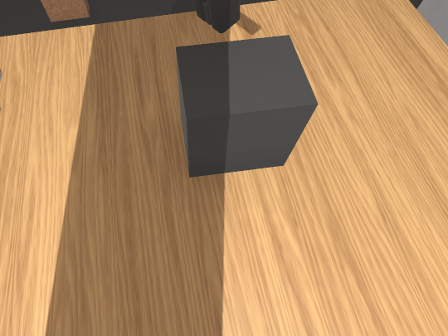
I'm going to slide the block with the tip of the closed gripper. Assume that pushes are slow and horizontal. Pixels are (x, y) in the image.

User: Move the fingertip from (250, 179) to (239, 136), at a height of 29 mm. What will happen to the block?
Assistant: It slides along with almost no turn.

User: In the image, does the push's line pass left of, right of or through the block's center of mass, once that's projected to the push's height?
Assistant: Through it

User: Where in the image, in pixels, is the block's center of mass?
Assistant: (235, 112)

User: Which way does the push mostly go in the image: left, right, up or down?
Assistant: up
